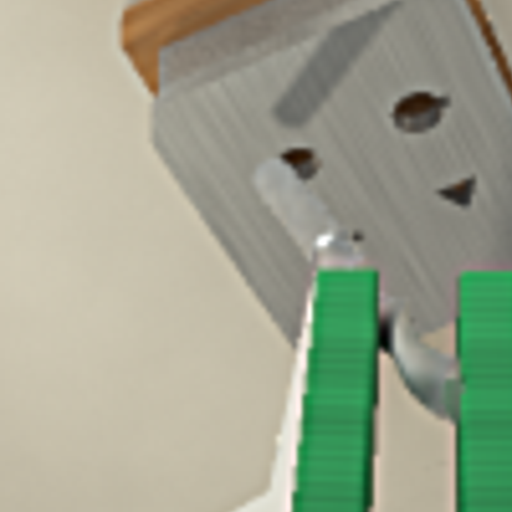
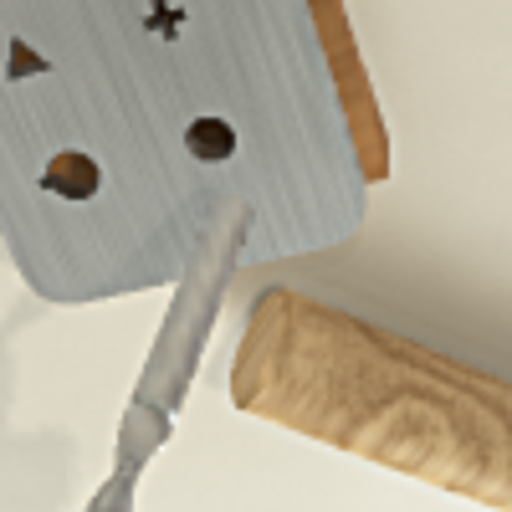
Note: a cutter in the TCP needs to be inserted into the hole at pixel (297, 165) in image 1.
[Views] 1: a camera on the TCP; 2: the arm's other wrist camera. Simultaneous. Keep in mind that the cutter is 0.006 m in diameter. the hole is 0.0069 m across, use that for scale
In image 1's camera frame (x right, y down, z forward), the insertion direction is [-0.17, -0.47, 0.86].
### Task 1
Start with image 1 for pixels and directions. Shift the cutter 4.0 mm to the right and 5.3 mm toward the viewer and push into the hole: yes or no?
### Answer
No. That move goes the wrong way. Tilt the cutter's rear end 11 deg to the left and 19 deg away from the viewer, pivoting on its leading end. Move the cutter 4.0 mm to the right and 5.3 mm away from the viewer. Then slide it straight in.
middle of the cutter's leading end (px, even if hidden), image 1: [272, 177]
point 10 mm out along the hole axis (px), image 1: [304, 206]
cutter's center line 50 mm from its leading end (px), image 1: [378, 307]
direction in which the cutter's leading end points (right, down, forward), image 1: [-0.33, -0.13, 0.93]
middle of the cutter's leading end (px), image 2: [234, 206]
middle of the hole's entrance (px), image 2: [210, 139]
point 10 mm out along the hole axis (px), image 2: [201, 174]
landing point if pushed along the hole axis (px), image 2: [240, 175]
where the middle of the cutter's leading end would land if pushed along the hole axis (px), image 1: [267, 142]

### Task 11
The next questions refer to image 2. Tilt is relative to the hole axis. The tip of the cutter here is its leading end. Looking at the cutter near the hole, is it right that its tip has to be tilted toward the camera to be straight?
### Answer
No

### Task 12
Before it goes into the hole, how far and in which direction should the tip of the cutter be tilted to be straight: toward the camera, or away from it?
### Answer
21° away from the camera

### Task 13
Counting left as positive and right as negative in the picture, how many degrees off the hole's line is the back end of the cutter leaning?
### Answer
7°

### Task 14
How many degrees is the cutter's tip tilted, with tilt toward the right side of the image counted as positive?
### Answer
7°
